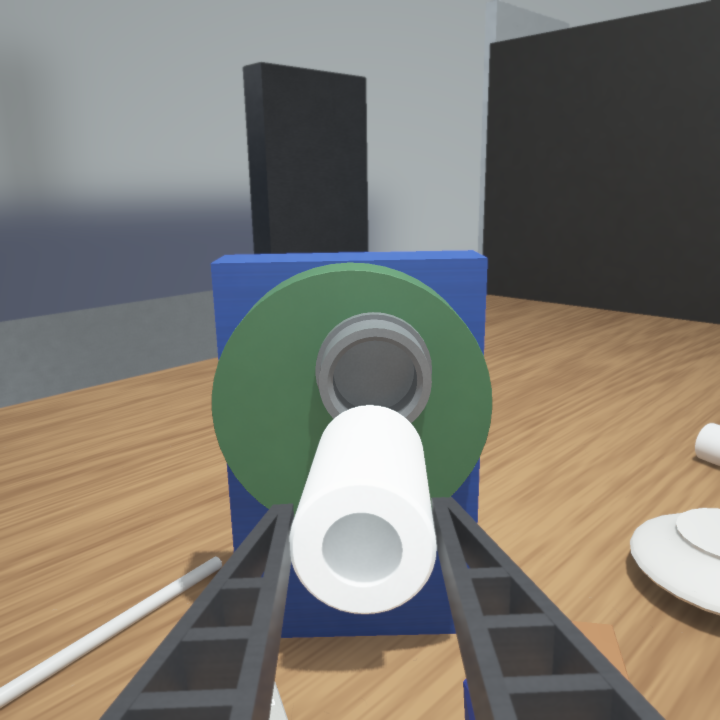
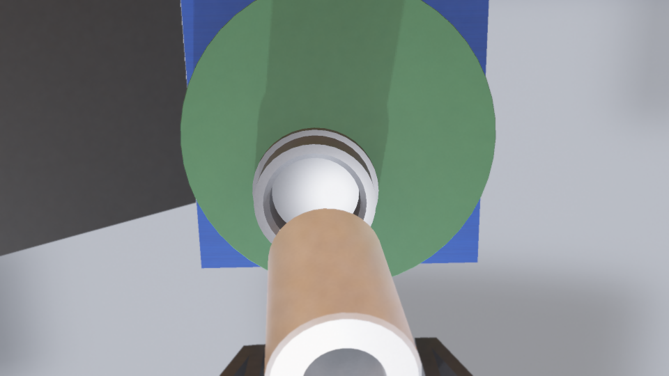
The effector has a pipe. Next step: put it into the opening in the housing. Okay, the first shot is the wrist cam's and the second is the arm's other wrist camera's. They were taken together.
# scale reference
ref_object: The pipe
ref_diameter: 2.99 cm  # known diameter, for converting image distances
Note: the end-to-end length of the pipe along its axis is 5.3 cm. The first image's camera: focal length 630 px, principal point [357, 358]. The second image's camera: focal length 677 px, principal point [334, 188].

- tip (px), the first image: [370, 456]
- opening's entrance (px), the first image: [375, 383]
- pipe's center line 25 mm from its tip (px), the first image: [367, 492]
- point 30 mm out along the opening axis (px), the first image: [379, 411]
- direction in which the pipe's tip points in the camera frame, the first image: [0.05, -0.21, 0.98]
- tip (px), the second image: [325, 261]
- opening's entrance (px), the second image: [314, 204]
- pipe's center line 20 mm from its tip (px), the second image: [331, 299]
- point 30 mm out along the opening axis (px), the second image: [313, 233]
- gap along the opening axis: 59.1 mm
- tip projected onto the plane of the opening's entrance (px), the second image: [325, 196]
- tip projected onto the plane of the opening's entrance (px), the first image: [365, 390]

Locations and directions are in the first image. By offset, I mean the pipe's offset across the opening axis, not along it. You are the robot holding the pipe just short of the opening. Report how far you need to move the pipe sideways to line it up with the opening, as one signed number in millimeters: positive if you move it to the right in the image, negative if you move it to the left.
+4.0 mm

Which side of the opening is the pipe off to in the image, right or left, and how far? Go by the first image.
Left, 4.0 mm

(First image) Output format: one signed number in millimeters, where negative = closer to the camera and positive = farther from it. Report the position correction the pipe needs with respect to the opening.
-2.3

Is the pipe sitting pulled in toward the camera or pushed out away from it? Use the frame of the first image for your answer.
Pushed out away from the camera, 2.3 mm.

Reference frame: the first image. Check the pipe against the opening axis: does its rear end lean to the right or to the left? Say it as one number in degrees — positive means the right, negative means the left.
-3.3

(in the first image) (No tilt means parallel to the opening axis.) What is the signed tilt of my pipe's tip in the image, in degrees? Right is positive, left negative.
3.3°

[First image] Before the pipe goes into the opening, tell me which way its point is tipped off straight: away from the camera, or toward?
Away

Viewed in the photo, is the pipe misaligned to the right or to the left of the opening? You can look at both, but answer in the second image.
Right

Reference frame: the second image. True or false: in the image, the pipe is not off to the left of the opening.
True
